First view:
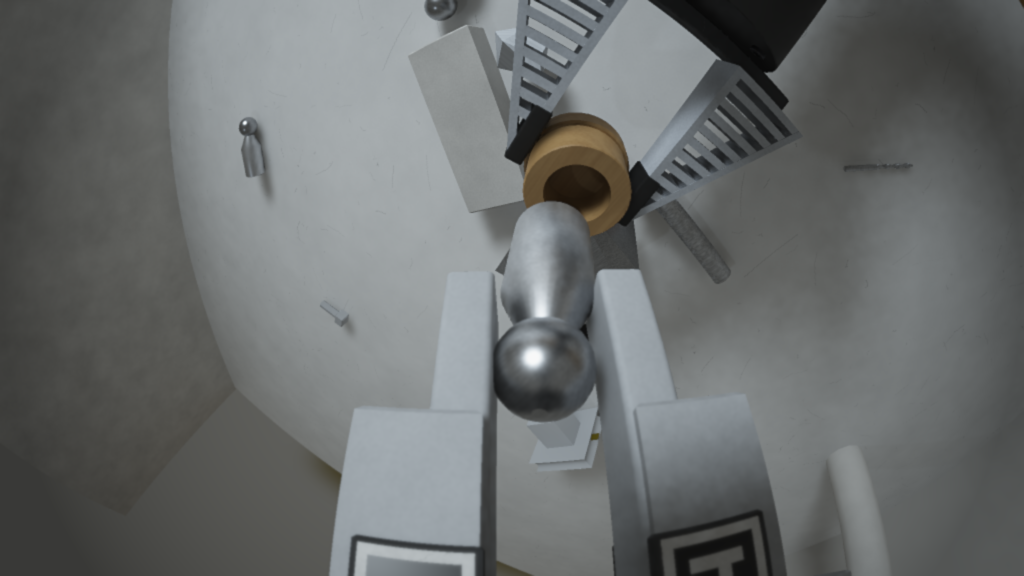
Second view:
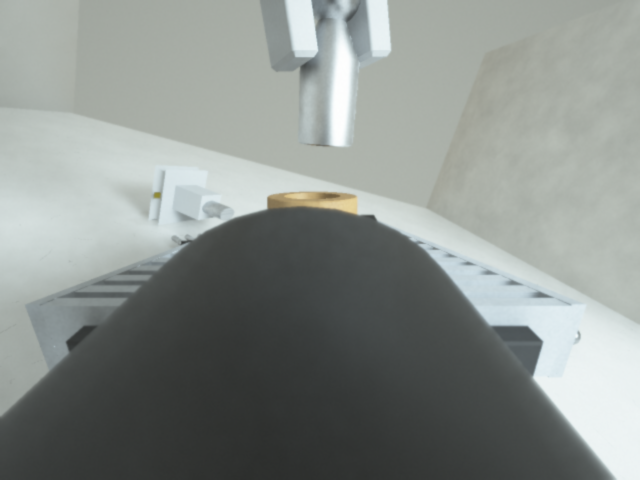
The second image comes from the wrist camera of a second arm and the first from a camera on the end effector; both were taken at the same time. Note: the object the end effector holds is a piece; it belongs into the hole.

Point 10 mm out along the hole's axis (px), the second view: [312, 168]
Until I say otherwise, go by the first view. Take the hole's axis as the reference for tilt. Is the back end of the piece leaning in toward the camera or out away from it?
toward
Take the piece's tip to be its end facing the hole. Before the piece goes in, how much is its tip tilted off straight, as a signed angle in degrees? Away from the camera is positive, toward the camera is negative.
+8°
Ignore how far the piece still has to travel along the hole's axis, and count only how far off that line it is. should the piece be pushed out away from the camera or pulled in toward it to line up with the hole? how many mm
pulled in toward the camera, 1.8 mm
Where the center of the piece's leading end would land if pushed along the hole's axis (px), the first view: [555, 198]
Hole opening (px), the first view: [577, 195]
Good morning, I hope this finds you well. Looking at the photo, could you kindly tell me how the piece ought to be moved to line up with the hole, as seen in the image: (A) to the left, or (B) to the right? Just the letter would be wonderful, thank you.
B
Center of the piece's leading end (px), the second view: [325, 143]
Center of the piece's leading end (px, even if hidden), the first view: [552, 235]
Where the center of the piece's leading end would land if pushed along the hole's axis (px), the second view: [325, 194]
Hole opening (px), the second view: [312, 195]
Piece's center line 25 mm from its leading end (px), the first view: [548, 292]
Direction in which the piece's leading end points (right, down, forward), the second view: [-0.05, 0.93, 0.37]
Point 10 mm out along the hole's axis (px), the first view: [577, 212]
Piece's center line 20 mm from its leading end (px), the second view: [328, 84]
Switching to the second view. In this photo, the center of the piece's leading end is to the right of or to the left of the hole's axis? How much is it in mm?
4.8 mm right
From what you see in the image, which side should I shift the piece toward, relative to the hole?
The left
